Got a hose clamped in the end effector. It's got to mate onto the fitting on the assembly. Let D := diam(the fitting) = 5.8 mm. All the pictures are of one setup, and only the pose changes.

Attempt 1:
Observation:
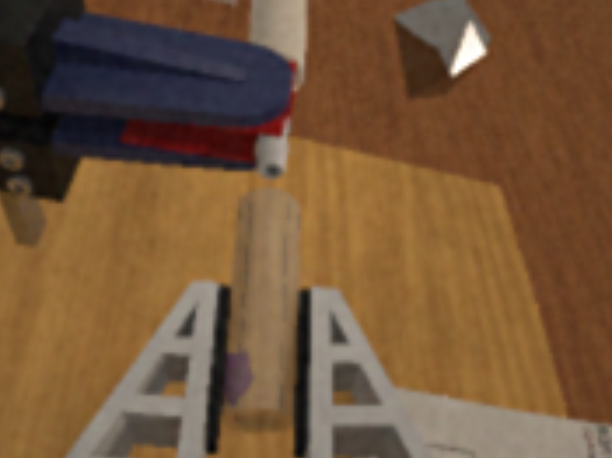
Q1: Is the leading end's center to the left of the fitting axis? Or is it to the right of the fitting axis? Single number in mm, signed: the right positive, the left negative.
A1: 0.0
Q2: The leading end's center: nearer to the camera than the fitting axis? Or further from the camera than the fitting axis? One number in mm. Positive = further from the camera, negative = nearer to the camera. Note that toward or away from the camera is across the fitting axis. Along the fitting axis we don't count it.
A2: 0.0
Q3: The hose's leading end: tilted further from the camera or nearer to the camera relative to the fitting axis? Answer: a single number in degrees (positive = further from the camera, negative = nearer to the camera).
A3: 0
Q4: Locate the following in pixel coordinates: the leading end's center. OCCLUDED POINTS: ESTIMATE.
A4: [269, 205]

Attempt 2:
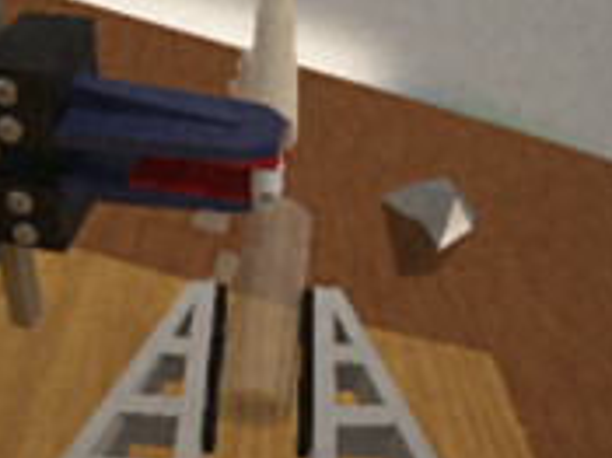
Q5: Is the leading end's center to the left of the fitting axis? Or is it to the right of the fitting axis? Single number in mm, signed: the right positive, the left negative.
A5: +2.4
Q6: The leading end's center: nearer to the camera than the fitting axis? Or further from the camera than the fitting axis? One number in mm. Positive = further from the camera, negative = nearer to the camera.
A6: -4.6
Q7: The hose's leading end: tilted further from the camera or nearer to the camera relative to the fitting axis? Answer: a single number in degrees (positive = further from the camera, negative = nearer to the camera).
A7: -8
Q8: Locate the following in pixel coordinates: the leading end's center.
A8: [279, 218]

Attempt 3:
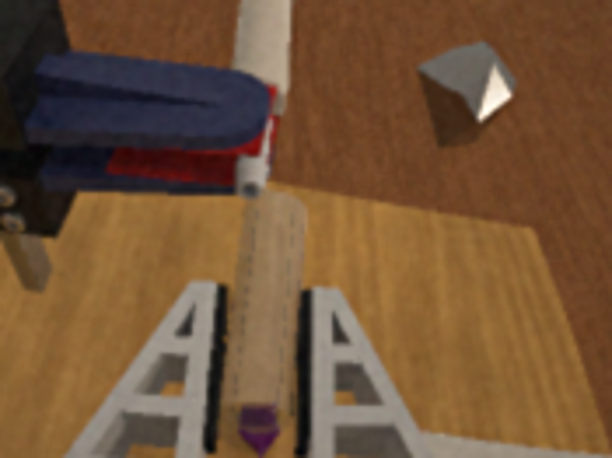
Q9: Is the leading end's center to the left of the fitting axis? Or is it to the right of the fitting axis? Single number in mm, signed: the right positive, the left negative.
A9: +4.3
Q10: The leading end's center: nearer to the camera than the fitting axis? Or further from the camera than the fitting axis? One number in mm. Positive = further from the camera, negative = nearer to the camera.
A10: -0.6
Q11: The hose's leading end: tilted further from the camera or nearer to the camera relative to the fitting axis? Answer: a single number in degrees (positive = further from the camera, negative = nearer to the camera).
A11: -2
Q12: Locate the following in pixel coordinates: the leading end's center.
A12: [275, 210]

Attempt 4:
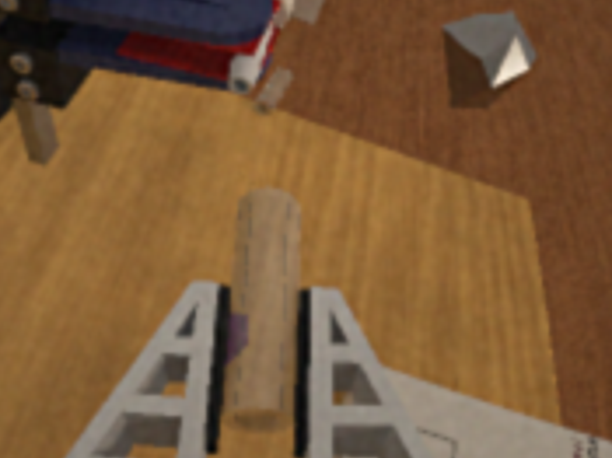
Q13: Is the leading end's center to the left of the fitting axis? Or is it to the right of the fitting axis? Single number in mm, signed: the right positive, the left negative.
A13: +10.2
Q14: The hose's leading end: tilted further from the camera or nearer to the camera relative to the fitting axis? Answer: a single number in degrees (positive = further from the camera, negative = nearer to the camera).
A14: 0
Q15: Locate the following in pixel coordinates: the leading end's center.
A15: [269, 205]

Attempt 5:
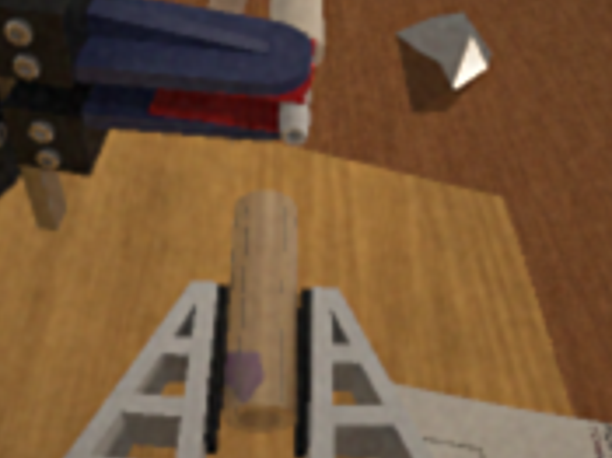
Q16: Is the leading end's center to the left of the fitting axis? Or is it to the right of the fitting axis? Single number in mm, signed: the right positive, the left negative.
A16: -4.4
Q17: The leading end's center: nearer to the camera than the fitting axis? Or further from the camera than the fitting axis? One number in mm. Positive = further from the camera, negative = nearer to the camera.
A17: +0.3
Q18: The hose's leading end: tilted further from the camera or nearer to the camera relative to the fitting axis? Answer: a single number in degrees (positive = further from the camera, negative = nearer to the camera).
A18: 0
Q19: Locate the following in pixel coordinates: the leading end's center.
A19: [265, 208]

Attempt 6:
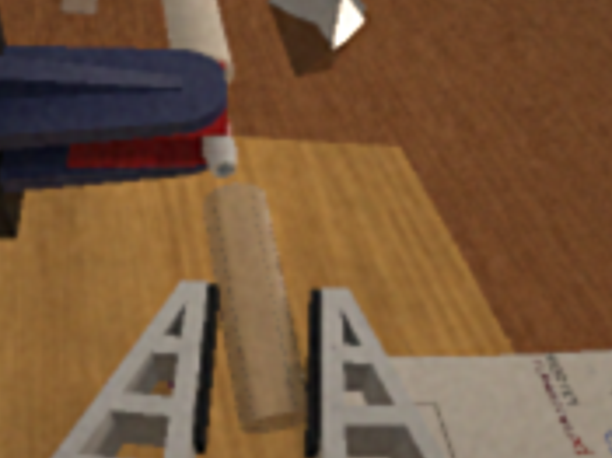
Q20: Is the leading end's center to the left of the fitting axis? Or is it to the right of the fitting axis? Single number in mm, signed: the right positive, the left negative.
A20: +0.6
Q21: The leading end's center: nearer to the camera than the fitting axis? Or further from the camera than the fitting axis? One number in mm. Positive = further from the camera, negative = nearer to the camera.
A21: -4.1
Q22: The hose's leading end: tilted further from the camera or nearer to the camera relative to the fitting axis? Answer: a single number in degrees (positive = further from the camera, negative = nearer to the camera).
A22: -6
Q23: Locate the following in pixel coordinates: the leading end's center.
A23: [233, 199]

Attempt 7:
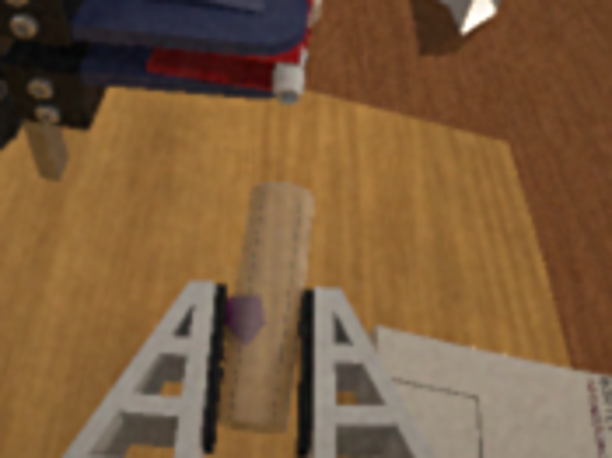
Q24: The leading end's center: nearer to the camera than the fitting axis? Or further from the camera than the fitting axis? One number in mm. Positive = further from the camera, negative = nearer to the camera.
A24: -1.5
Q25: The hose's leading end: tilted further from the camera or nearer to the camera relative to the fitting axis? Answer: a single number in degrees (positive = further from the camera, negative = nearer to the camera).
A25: -9
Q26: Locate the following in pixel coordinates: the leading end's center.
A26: [282, 195]
